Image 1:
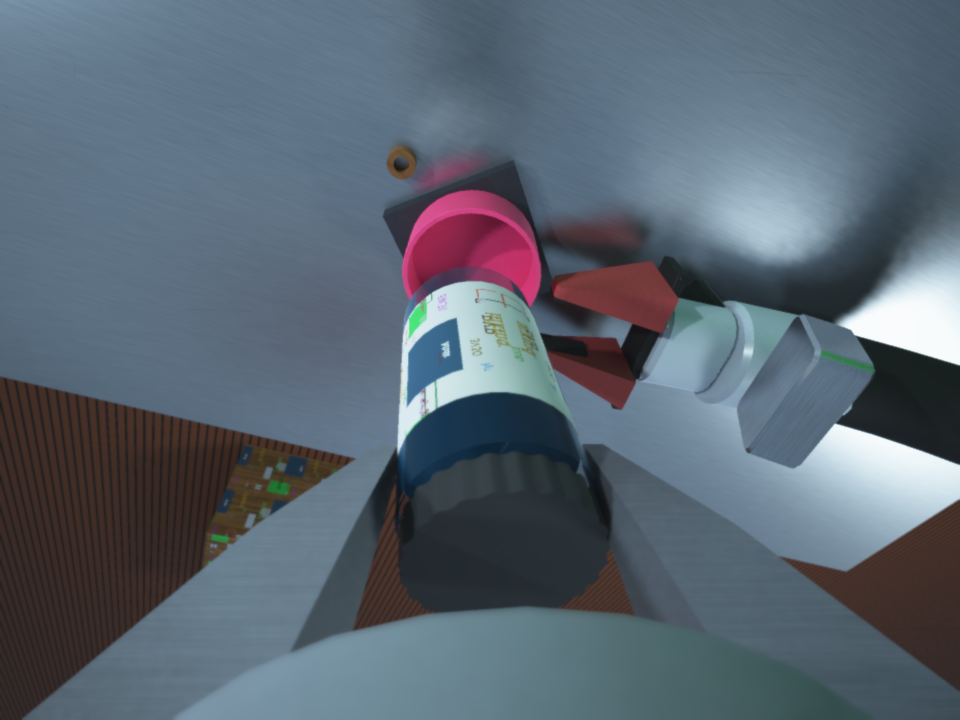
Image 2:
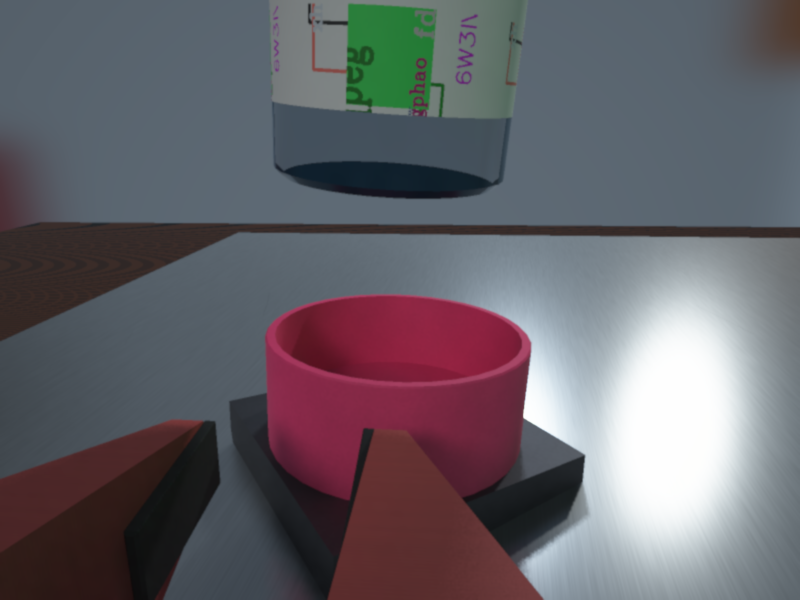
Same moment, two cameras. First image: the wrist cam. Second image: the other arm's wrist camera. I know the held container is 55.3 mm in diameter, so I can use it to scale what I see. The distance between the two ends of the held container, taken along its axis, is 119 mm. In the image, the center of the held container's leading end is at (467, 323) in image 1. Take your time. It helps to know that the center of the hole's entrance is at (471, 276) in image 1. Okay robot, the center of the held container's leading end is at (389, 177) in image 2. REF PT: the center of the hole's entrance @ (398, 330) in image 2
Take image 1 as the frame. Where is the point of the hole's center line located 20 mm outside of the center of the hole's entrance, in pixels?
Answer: (471, 295)

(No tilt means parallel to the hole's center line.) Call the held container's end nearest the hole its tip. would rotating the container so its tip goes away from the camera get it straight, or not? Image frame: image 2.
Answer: no

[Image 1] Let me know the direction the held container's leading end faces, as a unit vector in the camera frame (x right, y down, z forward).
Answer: [-0.10, -0.55, 0.83]

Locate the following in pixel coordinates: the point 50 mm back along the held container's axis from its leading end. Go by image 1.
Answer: (478, 392)

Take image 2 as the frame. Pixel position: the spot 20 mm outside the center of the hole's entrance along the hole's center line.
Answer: (401, 256)

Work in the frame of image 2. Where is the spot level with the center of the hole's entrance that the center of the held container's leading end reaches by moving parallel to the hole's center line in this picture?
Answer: (384, 328)

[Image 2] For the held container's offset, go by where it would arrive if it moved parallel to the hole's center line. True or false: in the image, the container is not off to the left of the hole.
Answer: False

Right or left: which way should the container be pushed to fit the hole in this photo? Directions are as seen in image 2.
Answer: It should be pushed to the right.

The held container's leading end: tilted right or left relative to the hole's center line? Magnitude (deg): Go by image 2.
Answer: left, 1 degree

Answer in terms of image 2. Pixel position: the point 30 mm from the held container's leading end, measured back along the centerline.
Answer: (396, 42)

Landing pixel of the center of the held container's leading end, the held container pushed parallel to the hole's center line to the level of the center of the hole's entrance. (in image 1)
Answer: (469, 283)

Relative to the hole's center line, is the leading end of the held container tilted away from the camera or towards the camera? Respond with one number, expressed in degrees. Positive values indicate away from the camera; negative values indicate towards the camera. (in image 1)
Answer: 1

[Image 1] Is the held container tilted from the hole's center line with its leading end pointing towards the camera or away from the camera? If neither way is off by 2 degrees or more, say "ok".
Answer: ok
